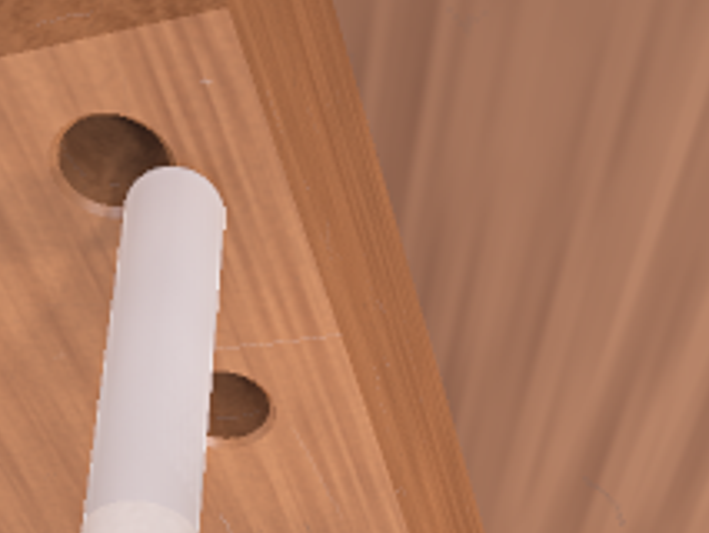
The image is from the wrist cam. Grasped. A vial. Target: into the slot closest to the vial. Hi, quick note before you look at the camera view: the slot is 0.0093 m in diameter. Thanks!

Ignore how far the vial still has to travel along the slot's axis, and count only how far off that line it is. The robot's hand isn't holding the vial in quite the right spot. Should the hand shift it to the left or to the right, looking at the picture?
It should shift it to the left.

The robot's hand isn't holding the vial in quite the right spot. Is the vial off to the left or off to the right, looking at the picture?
It's off to the right.

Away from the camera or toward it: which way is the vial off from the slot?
away

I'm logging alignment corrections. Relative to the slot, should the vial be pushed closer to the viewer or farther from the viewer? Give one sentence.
It should be pushed closer to the viewer.
